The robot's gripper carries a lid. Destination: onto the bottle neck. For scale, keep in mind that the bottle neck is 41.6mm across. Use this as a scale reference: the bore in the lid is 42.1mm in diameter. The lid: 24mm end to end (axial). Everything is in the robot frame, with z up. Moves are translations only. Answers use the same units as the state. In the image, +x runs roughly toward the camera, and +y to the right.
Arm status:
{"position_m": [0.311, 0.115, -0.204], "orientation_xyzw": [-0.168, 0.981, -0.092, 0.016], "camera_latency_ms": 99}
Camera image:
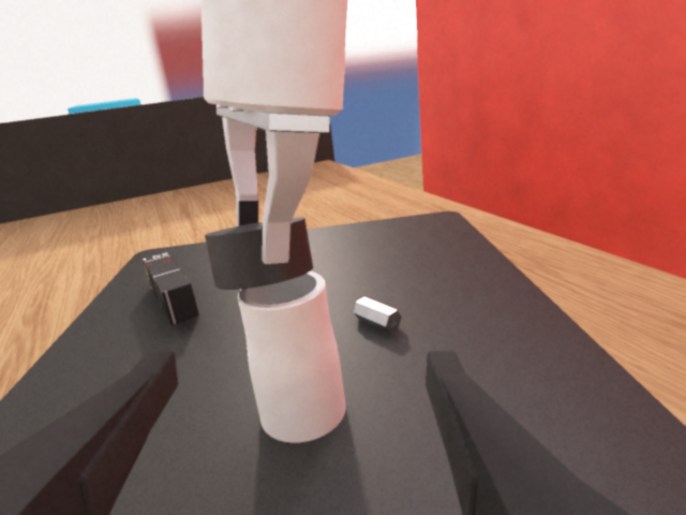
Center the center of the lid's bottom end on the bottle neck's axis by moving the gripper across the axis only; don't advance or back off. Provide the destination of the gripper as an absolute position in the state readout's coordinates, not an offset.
[0.313, 0.122, -0.204]
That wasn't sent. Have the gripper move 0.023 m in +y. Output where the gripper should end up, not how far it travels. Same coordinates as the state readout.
[0.311, 0.138, -0.204]
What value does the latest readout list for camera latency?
99 ms
